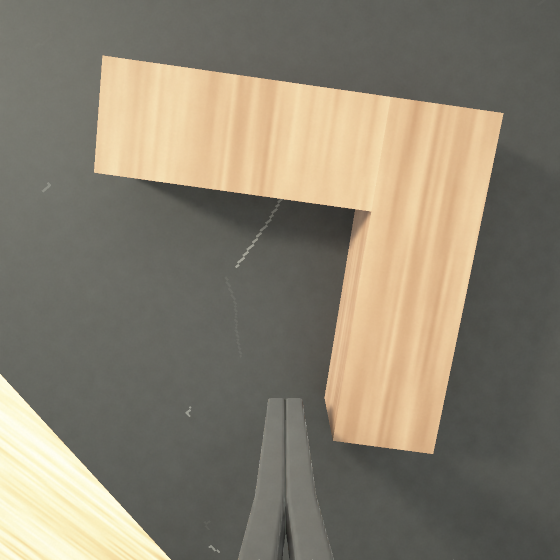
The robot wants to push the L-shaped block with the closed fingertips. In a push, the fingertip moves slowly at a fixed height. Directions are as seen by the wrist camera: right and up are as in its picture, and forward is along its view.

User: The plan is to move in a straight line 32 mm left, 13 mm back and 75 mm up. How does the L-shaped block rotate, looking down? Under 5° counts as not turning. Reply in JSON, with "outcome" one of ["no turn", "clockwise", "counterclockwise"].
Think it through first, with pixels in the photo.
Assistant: The push goes from [285, 419] to [148, 117].
In the photo, it goes mostly up.
The center of mass is at [334, 219].
The push's line passes left of the center of mass.
Pushing up, left of the center of mass, turns it clockwise.
Answer: {"outcome": "clockwise"}
